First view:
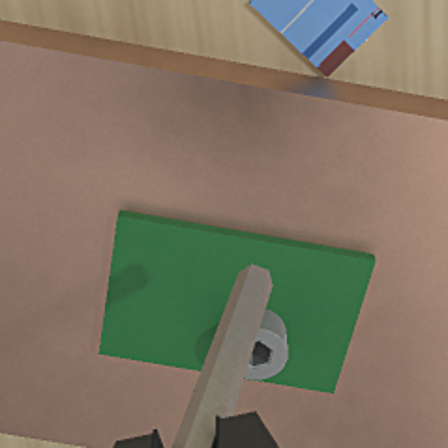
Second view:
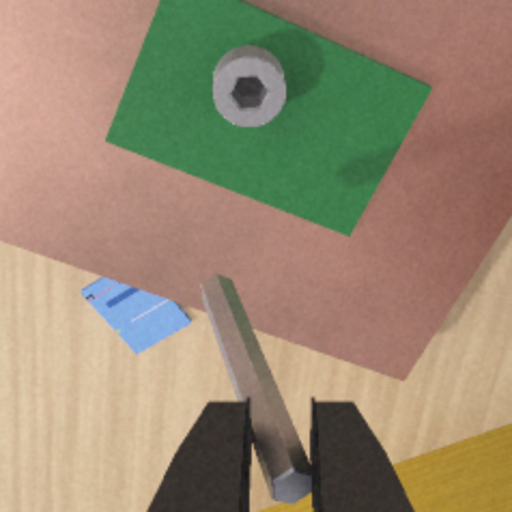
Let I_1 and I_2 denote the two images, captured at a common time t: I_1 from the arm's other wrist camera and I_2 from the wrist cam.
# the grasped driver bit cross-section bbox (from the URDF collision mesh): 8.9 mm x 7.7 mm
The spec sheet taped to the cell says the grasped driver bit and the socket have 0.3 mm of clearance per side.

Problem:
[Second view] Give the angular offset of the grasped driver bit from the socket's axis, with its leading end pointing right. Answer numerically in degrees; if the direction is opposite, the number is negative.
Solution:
-12.3
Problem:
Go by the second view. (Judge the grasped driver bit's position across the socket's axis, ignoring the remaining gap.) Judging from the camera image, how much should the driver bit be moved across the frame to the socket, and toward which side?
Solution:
8.7 mm toward the right
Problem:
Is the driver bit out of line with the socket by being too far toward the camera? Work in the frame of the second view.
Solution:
No
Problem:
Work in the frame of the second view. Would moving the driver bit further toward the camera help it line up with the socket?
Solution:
Yes
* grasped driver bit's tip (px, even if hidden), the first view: (256, 277)
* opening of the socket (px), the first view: (256, 355)
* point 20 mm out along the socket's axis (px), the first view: (257, 398)
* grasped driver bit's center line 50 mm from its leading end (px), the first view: (206, 421)
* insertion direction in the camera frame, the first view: [0.05, -0.45, 0.89]
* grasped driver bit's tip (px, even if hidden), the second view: (216, 287)
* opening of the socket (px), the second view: (249, 93)
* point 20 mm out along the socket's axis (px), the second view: (251, 119)
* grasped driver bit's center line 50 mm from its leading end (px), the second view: (266, 417)
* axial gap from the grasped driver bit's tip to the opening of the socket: 26.8 mm
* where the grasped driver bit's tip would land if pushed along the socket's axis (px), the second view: (218, 236)
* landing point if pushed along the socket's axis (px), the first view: (254, 228)
